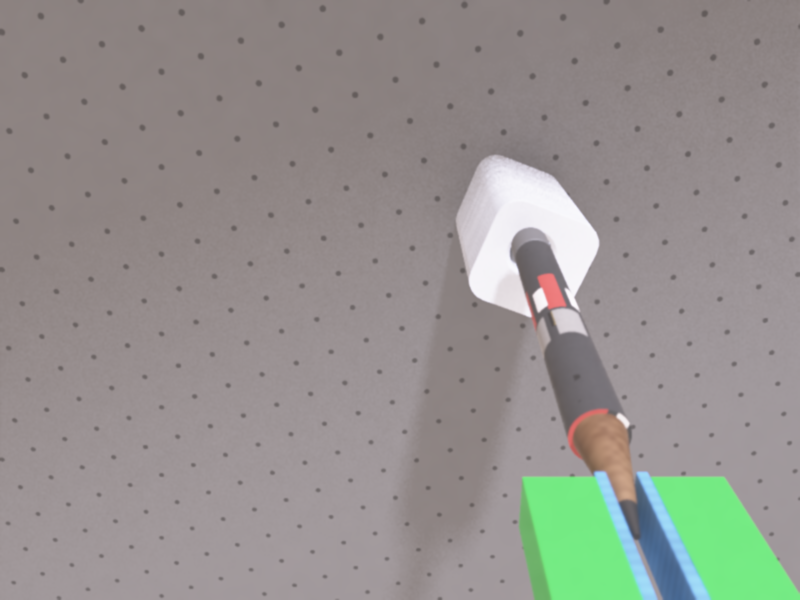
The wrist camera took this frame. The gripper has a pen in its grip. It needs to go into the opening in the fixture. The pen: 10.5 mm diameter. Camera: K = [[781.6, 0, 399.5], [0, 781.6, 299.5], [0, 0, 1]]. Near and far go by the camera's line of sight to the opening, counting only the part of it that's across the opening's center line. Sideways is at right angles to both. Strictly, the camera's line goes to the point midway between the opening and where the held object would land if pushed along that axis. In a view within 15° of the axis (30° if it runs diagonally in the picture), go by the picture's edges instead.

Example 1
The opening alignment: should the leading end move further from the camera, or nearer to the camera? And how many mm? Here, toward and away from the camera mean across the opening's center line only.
further, 5.8 mm
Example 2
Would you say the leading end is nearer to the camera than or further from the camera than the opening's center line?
nearer
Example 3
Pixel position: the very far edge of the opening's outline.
(539, 272)
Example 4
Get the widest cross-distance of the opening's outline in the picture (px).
44 px
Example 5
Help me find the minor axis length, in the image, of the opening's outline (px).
40 px
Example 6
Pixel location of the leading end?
(529, 243)
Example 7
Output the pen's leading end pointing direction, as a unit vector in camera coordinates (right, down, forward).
[0.04, -0.39, 0.92]
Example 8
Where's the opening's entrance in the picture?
(531, 254)
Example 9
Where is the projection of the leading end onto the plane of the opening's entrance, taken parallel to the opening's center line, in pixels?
(525, 236)
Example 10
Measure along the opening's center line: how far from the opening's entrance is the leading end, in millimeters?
6.6 mm
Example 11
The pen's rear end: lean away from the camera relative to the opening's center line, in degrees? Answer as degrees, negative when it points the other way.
-1
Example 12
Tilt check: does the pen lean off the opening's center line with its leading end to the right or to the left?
right
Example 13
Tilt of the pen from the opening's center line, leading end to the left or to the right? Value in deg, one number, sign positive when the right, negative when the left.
+2
